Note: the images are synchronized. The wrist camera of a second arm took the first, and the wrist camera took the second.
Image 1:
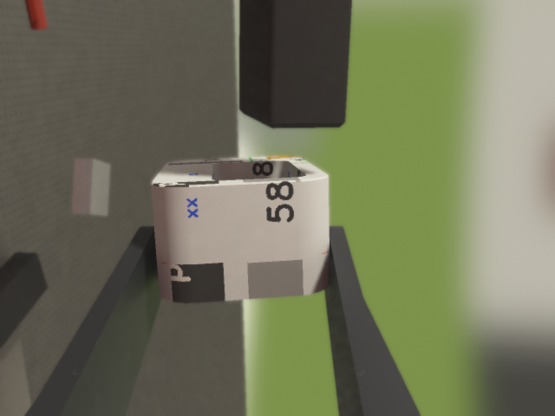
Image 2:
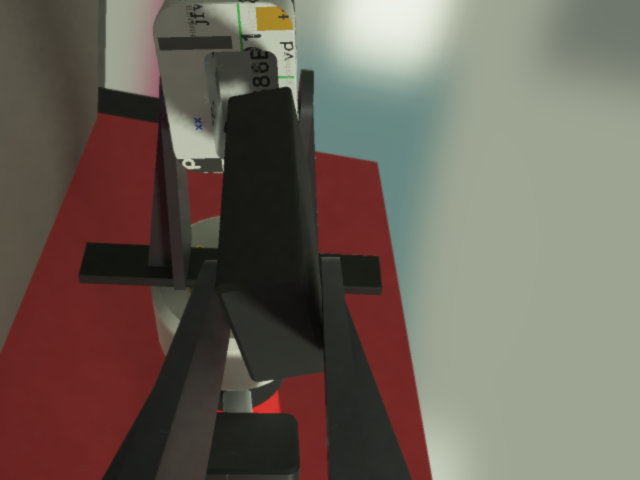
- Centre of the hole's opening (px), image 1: (254, 169)
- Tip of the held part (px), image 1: (287, 120)
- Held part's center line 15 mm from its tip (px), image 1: (289, 54)
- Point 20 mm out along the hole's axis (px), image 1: (251, 85)
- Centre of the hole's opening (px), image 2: (245, 108)
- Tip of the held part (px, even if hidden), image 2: (271, 137)
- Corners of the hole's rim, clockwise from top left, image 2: (202, 52), (276, 50), (283, 158), (216, 160)
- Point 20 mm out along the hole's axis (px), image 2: (240, 140)
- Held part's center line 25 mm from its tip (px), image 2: (272, 191)
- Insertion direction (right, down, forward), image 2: [-0.02, -0.61, 0.79]
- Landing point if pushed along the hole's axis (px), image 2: (272, 119)
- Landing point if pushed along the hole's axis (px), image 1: (288, 169)
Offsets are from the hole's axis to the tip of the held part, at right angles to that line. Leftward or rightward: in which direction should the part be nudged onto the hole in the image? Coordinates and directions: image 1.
Leftward
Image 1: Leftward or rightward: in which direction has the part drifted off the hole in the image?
Rightward
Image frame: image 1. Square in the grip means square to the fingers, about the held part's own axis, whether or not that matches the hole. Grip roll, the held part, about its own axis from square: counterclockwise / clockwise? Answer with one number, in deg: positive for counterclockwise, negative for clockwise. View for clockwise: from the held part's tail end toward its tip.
8
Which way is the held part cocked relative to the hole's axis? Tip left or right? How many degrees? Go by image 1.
3° left
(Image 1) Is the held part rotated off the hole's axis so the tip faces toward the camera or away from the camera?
Away
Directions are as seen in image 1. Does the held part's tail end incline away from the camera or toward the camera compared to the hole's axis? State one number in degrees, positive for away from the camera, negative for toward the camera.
-4
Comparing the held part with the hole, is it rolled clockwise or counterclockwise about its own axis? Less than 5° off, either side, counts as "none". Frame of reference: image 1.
Counterclockwise
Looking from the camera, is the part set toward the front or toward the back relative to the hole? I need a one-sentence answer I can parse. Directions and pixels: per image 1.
It is set toward the front.
